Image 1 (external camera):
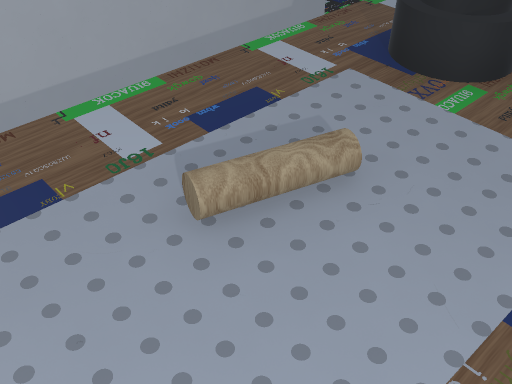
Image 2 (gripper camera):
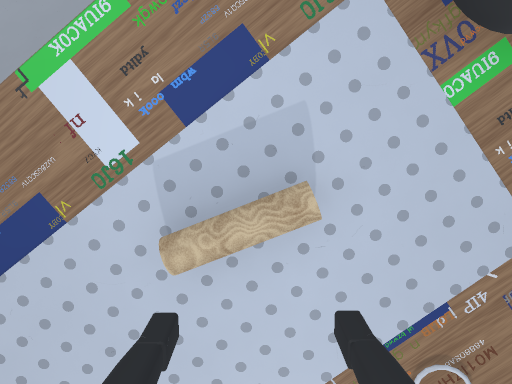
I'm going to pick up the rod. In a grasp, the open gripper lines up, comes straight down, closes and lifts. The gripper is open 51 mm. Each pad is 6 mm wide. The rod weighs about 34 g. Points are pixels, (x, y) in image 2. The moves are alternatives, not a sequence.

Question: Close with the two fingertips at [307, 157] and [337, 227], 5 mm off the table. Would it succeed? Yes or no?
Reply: No

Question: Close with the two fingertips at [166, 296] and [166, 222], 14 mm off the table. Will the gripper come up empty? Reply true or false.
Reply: true

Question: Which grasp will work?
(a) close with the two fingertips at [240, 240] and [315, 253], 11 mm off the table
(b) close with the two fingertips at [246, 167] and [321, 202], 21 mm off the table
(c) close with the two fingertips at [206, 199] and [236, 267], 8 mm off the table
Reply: (c)

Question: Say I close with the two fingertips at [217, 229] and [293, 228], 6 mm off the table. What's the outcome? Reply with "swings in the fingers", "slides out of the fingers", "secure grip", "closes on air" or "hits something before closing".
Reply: hits something before closing

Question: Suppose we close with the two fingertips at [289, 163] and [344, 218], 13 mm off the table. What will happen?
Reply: A finger catches its edge, and pushes it aside.

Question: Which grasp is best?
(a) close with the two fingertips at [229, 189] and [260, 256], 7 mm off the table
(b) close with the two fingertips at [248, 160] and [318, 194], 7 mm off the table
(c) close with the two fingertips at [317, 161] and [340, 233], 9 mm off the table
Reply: (a)
